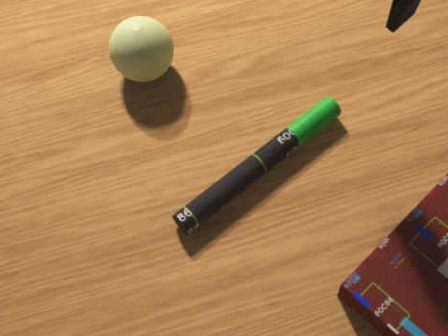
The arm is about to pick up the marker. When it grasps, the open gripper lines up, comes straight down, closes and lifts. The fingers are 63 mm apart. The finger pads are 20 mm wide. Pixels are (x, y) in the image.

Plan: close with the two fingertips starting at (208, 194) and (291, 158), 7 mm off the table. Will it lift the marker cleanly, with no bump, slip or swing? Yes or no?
No
